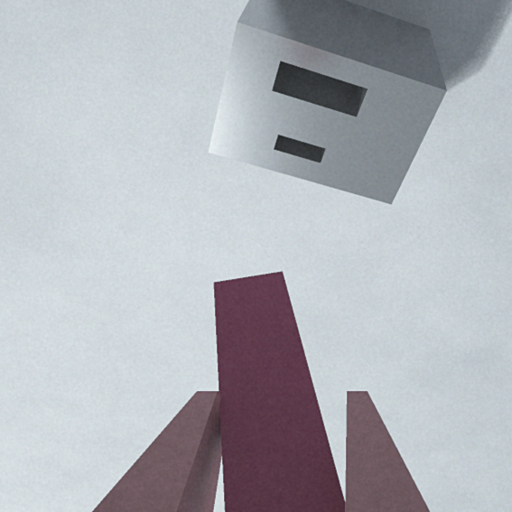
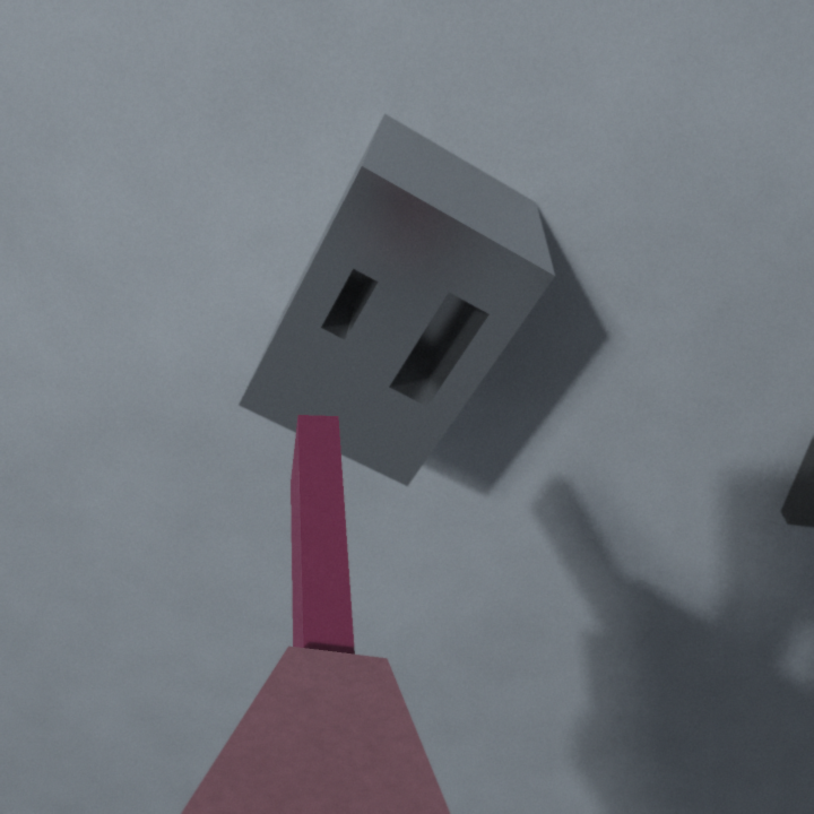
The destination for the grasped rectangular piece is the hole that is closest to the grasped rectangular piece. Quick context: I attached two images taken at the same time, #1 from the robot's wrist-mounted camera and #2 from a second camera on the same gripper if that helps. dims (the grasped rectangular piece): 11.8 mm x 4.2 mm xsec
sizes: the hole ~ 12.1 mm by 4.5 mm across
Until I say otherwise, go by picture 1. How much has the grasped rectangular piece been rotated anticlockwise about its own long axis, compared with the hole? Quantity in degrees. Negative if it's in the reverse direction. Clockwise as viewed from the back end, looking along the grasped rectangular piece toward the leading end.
19

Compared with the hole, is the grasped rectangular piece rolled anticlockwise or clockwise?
anticlockwise

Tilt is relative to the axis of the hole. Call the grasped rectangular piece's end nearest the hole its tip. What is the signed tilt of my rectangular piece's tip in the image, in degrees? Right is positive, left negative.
-12°

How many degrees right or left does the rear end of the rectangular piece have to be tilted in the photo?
12° left.

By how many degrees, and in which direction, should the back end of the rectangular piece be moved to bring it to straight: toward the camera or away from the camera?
16°, away from the camera

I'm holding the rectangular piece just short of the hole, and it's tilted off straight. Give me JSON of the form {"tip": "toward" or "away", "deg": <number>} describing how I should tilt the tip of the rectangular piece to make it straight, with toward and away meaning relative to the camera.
{"tip": "toward", "deg": 16}

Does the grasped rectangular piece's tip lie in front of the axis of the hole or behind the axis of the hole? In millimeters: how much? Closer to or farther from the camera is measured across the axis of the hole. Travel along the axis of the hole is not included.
1 mm in front
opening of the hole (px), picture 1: (299, 149)
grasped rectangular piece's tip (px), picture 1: (249, 286)
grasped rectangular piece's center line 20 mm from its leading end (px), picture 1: (261, 363)
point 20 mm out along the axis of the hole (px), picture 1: (290, 197)
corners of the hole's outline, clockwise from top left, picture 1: (278, 134), (325, 148), (320, 163), (273, 149)
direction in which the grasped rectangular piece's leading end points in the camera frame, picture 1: [-0.24, -0.37, 0.90]
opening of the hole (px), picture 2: (348, 305)
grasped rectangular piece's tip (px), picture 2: (313, 450)
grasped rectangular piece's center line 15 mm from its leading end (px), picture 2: (318, 571)
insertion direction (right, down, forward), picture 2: [0.06, -0.52, 0.85]
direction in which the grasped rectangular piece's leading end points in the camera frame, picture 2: [-0.11, -0.75, 0.65]
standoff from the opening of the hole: 48 mm
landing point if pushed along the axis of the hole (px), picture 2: (361, 284)
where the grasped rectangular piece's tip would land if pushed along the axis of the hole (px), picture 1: (282, 143)

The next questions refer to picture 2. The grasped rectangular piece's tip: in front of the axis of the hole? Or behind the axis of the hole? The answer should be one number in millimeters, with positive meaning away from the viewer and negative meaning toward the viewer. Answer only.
-4

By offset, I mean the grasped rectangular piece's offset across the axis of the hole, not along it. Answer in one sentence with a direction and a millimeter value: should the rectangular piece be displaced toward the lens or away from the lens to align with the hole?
It should be displaced 4 mm away from the lens.

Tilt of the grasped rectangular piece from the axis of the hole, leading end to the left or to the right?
left
